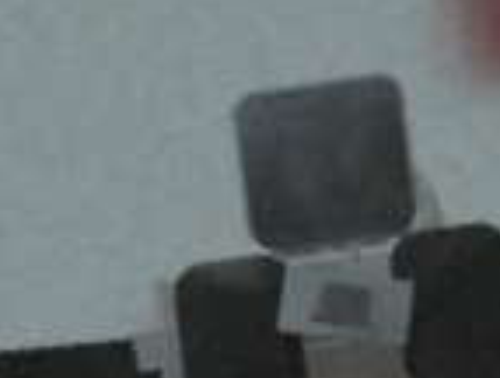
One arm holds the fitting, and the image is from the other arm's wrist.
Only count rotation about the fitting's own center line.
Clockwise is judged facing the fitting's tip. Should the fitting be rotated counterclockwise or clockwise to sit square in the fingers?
counterclockwise
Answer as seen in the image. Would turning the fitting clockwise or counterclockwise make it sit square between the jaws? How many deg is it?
counterclockwise, 16 deg
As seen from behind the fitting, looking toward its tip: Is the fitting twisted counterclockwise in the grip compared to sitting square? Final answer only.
yes
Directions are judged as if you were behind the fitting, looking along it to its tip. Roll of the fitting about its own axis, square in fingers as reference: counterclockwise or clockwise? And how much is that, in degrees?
counterclockwise, 16 deg
